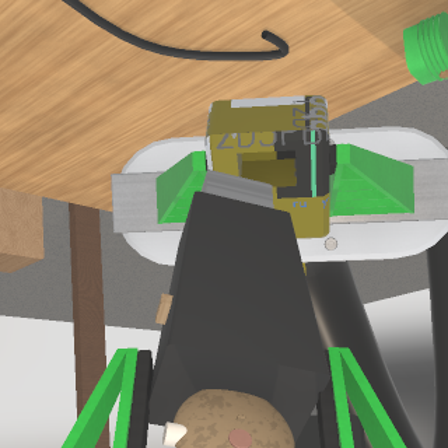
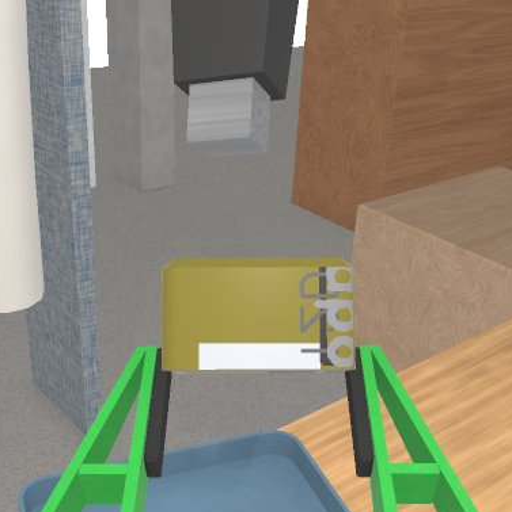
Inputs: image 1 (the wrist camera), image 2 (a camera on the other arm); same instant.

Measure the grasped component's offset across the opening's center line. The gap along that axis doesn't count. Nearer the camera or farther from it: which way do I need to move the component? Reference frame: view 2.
Nearer the camera.

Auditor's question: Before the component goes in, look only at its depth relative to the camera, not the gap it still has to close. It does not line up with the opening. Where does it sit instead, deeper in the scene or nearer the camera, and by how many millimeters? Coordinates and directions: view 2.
Deeper in the scene, 12.9 mm

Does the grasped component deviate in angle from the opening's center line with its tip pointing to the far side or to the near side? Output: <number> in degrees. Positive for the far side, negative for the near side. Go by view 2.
-1

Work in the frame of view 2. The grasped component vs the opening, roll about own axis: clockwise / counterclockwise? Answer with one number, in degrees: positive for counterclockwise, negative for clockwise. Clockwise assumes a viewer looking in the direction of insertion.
-21

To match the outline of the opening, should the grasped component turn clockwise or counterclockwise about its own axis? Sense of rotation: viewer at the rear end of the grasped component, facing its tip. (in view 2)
Counterclockwise

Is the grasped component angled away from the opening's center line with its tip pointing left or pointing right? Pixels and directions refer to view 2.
Left

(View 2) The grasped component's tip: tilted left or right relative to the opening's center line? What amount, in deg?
Left, 3°

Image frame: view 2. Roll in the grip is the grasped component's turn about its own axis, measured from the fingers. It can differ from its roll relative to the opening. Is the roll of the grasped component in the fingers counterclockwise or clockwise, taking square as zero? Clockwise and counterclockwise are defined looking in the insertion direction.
Clockwise
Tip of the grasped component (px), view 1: (233, 195)
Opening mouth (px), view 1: (267, 169)
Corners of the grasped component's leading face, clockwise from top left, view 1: (208, 169), (270, 184), (256, 219), (197, 206)
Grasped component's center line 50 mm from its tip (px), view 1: (234, 389)
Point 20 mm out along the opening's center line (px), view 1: (265, 225)
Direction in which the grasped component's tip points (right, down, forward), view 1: [0.00, -0.70, 0.71]
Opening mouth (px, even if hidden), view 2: (256, 277)
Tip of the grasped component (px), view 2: (227, 147)
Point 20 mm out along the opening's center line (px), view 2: (256, 161)
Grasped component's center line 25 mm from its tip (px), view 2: (234, 20)
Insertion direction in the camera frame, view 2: [0.00, 1.00, -0.08]
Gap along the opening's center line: 26.5 mm
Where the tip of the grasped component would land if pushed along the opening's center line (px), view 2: (227, 287)
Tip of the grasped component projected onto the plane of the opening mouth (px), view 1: (238, 121)
